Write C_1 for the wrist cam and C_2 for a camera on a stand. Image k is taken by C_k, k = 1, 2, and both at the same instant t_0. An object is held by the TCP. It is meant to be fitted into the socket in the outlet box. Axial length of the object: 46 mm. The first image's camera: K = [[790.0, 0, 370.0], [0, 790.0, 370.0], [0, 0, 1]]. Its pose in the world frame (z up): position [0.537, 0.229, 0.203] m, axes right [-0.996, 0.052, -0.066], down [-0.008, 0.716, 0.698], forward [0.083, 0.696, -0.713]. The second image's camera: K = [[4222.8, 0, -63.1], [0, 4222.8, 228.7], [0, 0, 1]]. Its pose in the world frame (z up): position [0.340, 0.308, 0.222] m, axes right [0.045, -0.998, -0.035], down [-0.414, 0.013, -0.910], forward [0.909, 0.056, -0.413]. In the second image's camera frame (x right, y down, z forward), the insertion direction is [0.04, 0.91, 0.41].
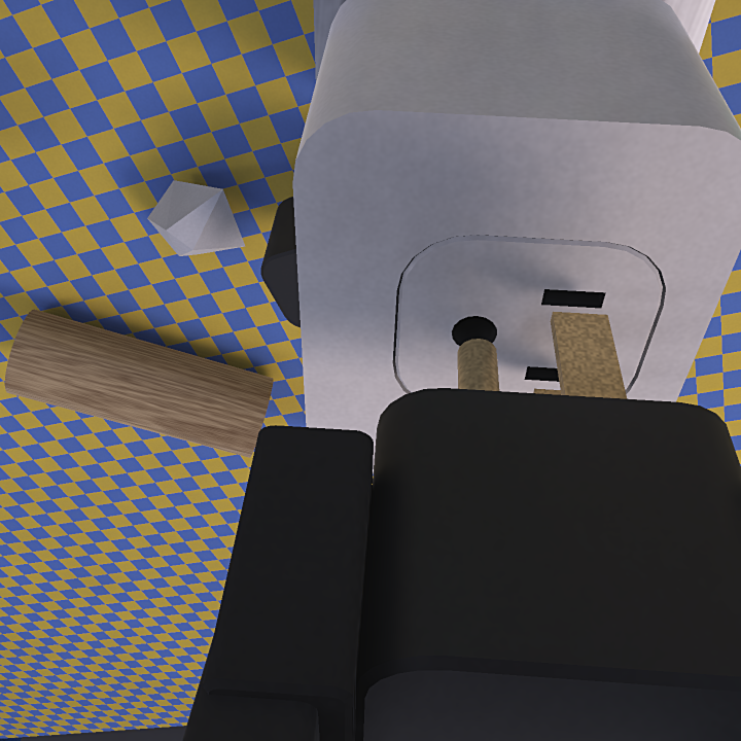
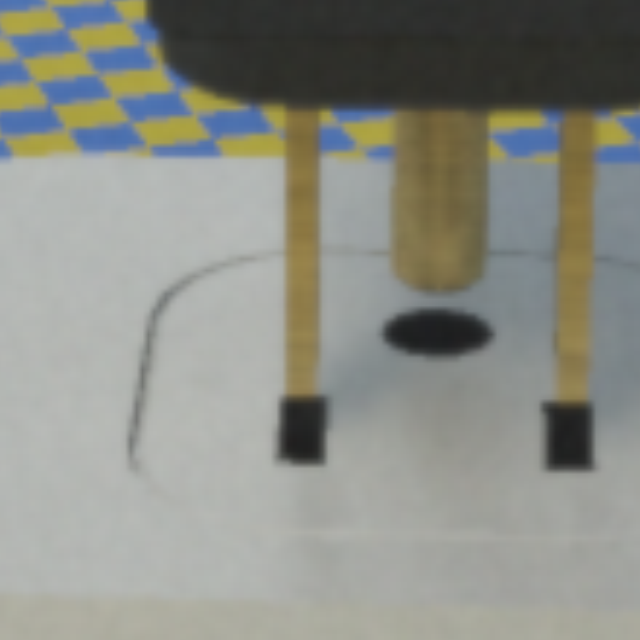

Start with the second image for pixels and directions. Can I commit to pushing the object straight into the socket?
Yes. It's lined up and straight, so push it straight in.
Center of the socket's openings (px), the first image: (521, 336)
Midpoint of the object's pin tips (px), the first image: (525, 353)
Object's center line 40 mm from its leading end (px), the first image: (560, 672)
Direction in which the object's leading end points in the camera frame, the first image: [0.07, -0.70, 0.71]
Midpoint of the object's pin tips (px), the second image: (437, 329)
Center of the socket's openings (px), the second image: (436, 384)
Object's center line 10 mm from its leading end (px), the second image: (440, 141)
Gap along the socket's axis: 3 mm
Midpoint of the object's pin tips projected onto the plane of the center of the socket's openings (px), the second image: (436, 387)
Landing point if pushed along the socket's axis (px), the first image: (523, 336)
